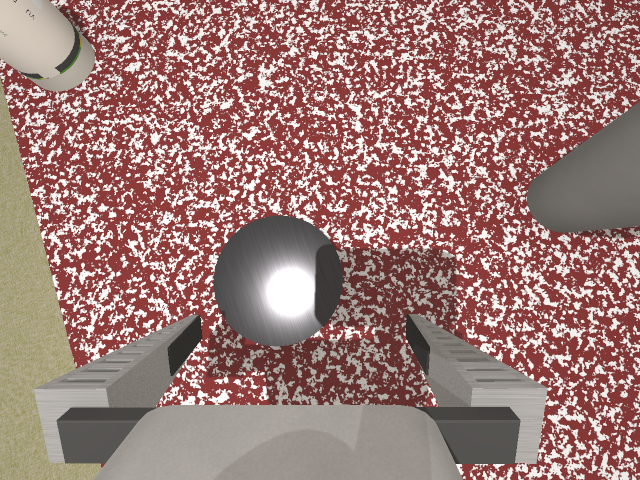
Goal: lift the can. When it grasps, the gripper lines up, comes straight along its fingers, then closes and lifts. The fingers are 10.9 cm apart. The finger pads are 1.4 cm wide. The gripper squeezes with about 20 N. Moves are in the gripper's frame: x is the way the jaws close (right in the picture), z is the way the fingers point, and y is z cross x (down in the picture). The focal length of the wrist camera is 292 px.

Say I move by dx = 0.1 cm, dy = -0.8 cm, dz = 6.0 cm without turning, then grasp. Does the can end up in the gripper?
No.
